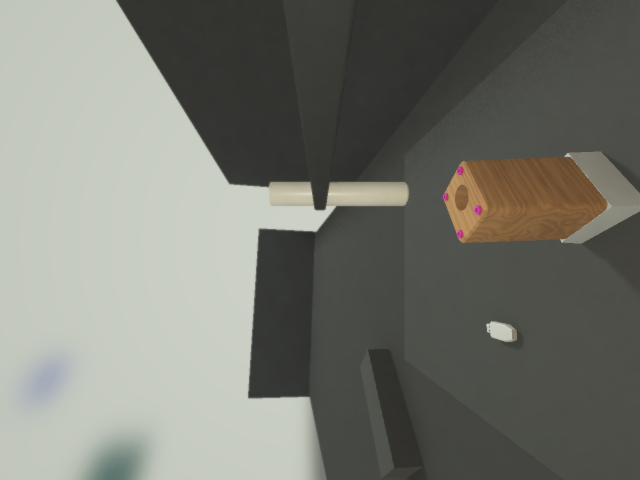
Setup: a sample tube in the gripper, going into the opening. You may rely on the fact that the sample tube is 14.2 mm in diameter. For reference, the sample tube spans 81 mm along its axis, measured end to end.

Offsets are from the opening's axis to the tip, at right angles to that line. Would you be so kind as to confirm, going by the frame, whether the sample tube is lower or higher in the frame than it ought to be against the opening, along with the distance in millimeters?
Higher, 3.7 mm

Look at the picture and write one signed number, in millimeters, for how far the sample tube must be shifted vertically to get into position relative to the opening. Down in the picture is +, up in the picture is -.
+3.7 mm

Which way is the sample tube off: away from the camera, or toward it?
toward

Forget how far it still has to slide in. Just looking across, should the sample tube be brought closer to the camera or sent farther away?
farther away

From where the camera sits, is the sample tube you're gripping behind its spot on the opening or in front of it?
In front

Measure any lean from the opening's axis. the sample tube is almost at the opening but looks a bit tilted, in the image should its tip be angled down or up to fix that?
its tip should be angled up.

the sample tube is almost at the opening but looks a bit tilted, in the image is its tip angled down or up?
its tip is angled down.
